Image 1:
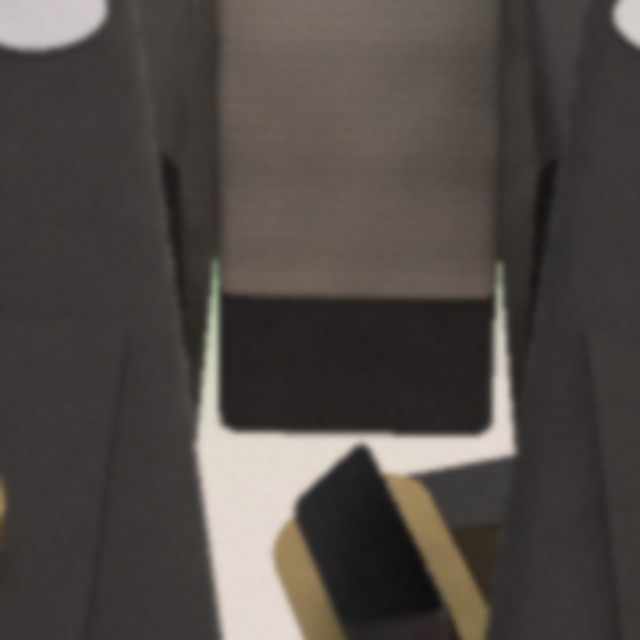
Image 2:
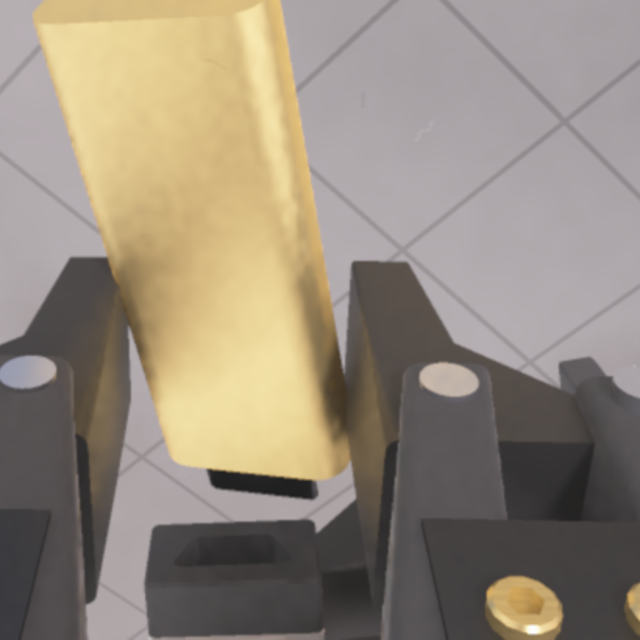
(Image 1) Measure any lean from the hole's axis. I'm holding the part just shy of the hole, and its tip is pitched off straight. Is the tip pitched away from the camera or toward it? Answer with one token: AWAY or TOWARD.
TOWARD
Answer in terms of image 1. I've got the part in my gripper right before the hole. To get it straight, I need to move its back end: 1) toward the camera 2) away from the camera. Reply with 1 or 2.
1
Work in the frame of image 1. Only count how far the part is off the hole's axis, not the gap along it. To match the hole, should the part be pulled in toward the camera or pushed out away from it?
Pushed out
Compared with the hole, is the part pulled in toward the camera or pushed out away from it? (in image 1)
Pulled in
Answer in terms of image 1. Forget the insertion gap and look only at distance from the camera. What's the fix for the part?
Move it away from the camera.
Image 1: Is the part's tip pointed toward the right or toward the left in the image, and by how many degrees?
Toward the left, 18°
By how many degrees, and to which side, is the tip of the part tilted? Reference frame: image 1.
18° to the left
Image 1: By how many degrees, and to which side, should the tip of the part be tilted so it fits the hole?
18° to the right
